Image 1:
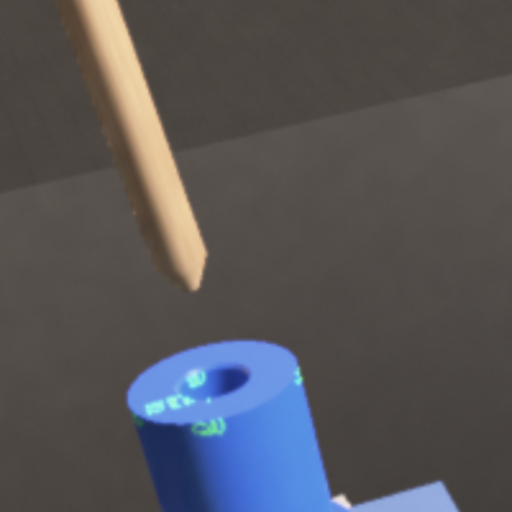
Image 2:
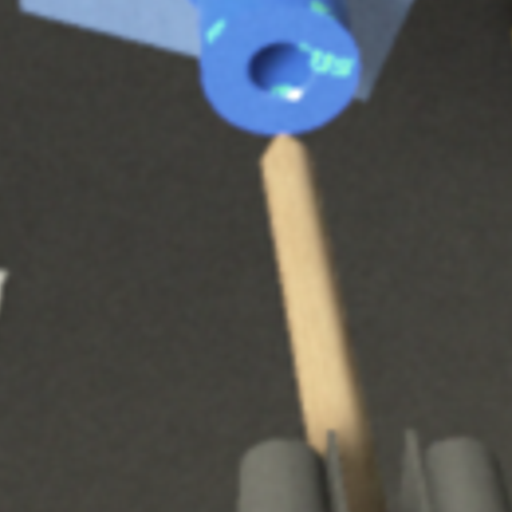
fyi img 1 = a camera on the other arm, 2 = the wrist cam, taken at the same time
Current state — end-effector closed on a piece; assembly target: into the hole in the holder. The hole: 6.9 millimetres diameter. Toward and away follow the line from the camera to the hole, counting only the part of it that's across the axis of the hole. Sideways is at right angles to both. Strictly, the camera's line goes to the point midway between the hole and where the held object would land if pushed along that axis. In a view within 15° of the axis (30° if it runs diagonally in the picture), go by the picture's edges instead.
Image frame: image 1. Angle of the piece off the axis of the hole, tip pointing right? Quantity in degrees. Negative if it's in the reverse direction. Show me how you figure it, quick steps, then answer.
Tip at [190, 288]
20 mm back along its center line: [120, 97]
If it were straight, that would be at [137, 97]
The difference has a component of 16.5 px left
At about 11.12 px/mm, that's 16.5 / 11.12 = 1.5 mm
Its back end leans asin(1.5 / 20) = 4° that way, so its tip points right
Answer: 4
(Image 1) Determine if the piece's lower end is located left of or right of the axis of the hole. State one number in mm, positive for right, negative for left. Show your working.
Tip at [190, 288], hole at [213, 380]
Gap along the axis ≈ 10.0 mm
Pushed straight in, it lands at [214, 376]
Its miss has a component of 2.8 px right
Scale that way ≈ 10.16 px/mm
Offset = 2.8 / 10.16 = 0.3 mm
Answer: 0.3
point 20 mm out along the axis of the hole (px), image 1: [163, 200]
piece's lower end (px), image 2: [283, 139]
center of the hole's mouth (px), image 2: [280, 70]
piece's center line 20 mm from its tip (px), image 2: [314, 303]
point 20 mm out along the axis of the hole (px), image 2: [300, 202]
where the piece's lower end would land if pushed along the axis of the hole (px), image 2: [274, 77]
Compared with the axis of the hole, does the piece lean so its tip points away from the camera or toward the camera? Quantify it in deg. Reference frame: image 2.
toward, 5°
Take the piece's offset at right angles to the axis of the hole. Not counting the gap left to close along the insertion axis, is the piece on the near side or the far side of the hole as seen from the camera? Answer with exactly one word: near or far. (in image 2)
far
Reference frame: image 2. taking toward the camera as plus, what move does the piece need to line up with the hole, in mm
+0.8 mm
